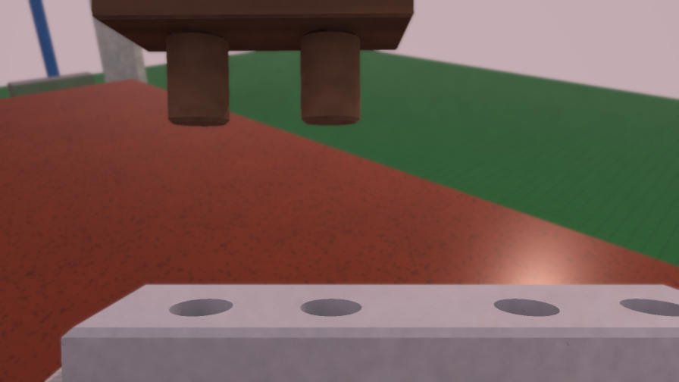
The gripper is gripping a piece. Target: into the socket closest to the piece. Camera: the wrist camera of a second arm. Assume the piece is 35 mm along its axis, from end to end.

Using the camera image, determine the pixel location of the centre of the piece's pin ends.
(265, 123)
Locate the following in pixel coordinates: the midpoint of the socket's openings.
(266, 307)
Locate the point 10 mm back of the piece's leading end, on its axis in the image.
(264, 56)
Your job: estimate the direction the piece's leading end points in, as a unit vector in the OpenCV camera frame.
[0.01, 1.00, 0.04]
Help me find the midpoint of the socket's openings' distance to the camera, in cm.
7.6 cm
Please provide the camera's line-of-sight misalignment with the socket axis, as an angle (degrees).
74
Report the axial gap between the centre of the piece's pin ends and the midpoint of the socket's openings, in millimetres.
28.1
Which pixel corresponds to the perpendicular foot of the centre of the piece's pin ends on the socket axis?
(265, 123)
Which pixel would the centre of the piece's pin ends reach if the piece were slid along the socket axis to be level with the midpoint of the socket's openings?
(266, 306)
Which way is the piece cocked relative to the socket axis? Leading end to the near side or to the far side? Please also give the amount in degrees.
0°
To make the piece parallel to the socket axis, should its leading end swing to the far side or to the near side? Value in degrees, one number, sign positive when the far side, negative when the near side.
0
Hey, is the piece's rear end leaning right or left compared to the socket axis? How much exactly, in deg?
0°
